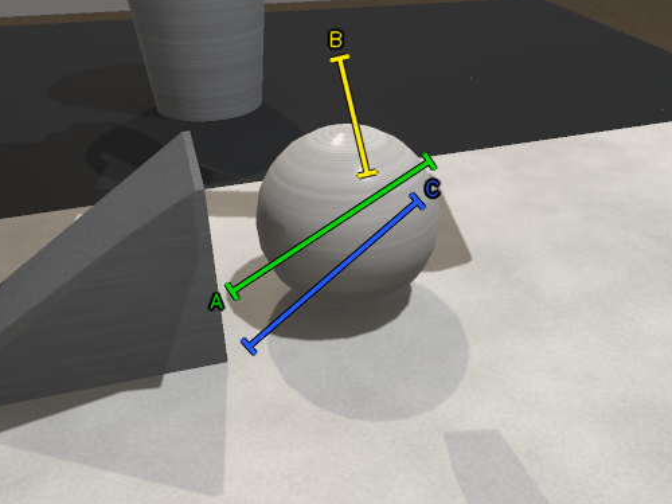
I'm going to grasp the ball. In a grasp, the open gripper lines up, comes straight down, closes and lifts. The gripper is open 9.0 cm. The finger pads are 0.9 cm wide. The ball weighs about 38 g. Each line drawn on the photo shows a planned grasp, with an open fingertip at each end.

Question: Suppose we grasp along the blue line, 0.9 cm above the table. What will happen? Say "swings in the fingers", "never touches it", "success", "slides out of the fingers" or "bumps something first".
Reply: success
